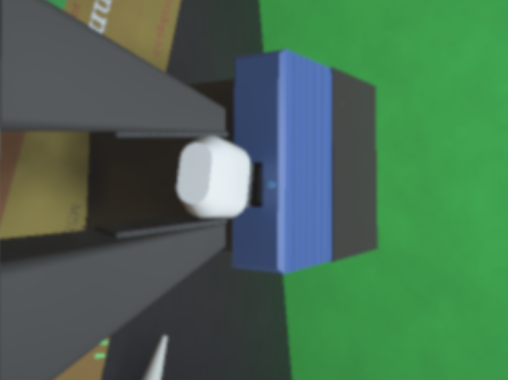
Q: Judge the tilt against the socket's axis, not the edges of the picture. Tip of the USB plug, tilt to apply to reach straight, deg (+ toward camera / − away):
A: 18°
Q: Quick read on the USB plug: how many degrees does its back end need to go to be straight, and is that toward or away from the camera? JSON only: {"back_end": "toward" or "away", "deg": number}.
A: {"back_end": "away", "deg": 18}
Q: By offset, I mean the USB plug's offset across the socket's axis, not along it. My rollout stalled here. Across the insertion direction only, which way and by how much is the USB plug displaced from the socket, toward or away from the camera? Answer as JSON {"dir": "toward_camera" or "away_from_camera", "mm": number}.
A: {"dir": "away_from_camera", "mm": 1}
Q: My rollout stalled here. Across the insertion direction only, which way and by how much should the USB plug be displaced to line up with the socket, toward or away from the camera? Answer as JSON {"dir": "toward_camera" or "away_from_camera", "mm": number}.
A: {"dir": "toward_camera", "mm": 1}
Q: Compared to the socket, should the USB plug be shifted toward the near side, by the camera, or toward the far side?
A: Toward the near side, 1 mm.
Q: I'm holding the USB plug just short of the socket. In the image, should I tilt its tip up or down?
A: Up
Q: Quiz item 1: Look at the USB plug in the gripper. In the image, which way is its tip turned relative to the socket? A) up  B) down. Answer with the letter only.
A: B
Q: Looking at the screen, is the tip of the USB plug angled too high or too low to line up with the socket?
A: Too low
